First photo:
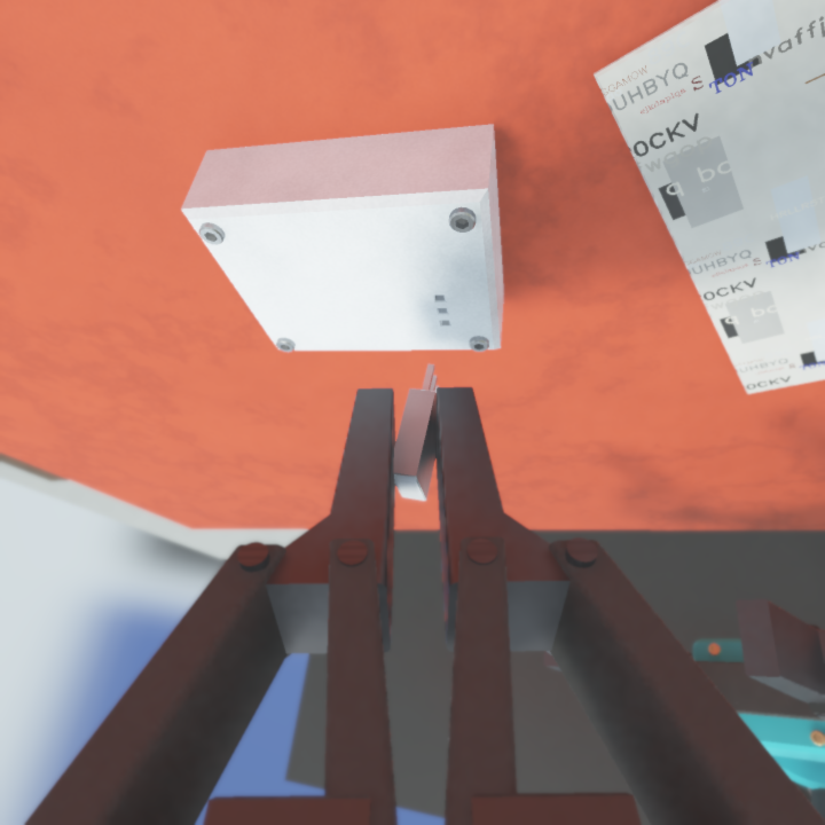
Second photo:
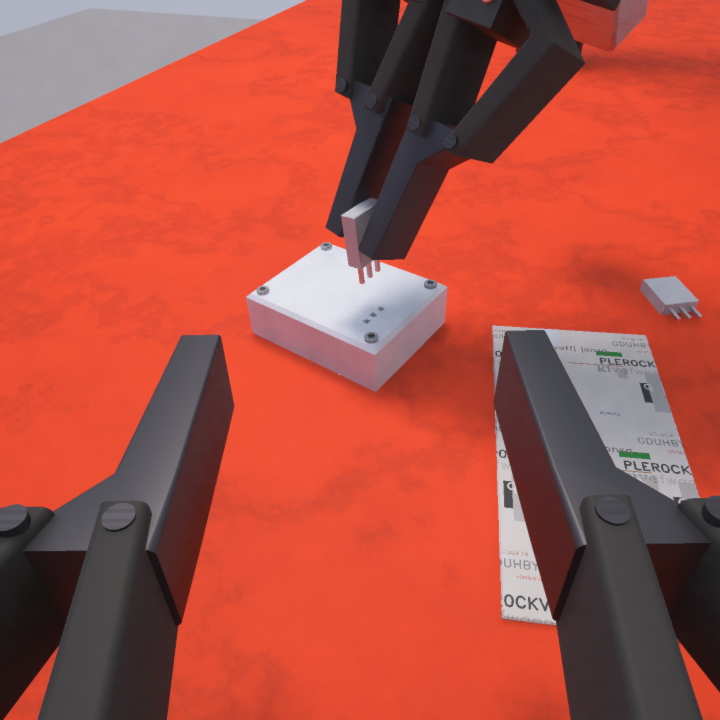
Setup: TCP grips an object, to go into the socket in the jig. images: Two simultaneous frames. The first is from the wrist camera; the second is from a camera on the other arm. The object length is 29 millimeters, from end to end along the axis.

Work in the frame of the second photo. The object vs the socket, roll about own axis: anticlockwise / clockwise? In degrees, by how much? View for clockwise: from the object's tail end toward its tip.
2° clockwise
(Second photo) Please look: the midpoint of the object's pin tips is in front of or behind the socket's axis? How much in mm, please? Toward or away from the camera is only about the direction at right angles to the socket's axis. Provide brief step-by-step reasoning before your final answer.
The second photo: tip at [370, 276], socket at [373, 314]
The first photo: tip at [434, 376], socket at [442, 311]
Let g be the gap along the axis, d the offset away from the second photo's camera, and s the offset to the right in the second photo
s ≈ -1.1 mm
In the second photo it looks 14.7 mm out along the axis: 0.8 g + 0.6 d = 14.7
In the first photo it looks 15.9 mm out along the axis: 0.79 g - 0.41 d - 0.46 s = 15.9
Solving: g = 19.0 mm, d = -0.9 mm
=> 0.9 mm in front
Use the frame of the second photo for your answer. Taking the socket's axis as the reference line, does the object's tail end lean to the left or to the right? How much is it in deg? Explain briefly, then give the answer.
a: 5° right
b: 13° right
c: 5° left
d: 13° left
Tip at [370, 276]
20 mm back along its center line: [364, 230]
If it were straight, that would be at [369, 231]
The difference has a component of 4.7 px to the left
At about 2.71 px/mm, that's 4.7 / 2.71 = 1.7 mm
Its tail end leans asin(1.7 / 20) = 5° that way, so its tip points to the right
=> c
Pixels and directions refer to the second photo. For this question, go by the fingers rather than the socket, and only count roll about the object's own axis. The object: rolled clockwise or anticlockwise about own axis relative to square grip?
anticlockwise
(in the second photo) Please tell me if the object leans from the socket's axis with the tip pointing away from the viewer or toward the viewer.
toward
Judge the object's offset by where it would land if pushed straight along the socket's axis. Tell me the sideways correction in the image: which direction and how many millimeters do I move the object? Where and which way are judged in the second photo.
Right, 1.1 mm
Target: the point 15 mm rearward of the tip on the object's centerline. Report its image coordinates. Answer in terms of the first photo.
[421, 431]
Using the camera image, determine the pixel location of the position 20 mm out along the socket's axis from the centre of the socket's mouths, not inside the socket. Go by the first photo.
[434, 377]
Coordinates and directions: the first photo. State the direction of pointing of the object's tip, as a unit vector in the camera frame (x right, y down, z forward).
[0.22, -0.88, 0.42]
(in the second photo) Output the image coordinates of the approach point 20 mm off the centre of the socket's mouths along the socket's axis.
[372, 273]
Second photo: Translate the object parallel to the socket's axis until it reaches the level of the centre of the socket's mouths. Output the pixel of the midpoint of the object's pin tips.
[371, 315]
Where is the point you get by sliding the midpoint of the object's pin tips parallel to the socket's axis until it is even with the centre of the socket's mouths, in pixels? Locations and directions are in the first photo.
[441, 314]
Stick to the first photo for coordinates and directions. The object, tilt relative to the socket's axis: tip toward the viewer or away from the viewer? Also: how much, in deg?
2° toward
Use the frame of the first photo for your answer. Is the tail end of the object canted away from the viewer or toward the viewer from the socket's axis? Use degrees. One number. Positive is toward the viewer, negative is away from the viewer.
-2
